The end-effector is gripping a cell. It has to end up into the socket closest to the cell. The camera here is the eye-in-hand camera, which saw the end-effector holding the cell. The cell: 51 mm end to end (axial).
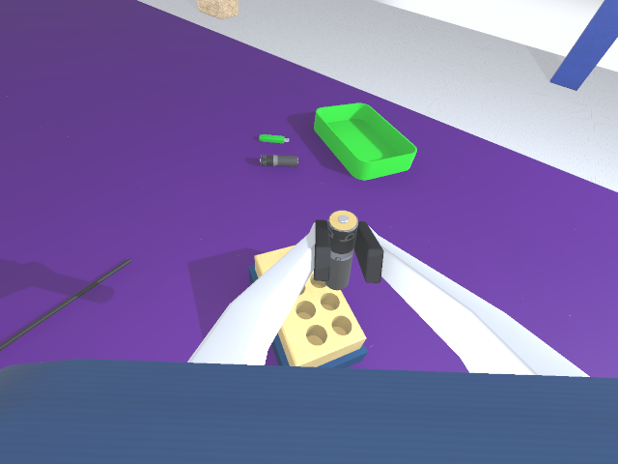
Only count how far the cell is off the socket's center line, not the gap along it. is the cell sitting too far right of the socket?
yes
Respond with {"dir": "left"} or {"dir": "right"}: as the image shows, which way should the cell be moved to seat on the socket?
{"dir": "left"}
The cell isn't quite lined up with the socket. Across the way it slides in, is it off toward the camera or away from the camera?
away
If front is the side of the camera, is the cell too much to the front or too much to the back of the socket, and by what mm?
Too much to the back, 7 mm.
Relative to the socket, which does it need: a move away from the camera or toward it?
toward
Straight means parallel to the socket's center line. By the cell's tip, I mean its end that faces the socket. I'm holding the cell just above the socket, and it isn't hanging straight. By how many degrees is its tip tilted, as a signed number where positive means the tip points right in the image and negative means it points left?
7°
